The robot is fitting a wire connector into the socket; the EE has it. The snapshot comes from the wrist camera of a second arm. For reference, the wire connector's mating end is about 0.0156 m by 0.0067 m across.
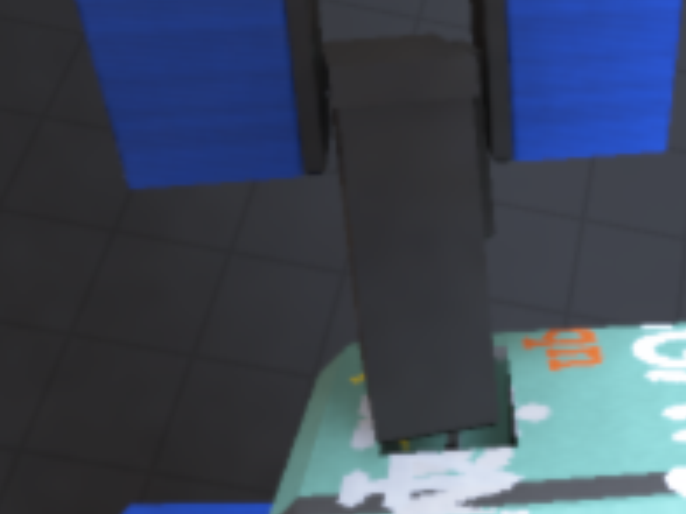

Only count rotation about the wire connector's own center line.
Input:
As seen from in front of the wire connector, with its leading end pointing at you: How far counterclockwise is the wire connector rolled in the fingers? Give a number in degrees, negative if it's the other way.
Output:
-4

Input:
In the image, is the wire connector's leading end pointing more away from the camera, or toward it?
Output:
Away

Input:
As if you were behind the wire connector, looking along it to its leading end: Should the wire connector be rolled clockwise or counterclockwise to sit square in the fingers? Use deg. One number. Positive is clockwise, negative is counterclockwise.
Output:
4

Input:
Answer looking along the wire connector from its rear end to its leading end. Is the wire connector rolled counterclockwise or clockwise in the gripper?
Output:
Counterclockwise
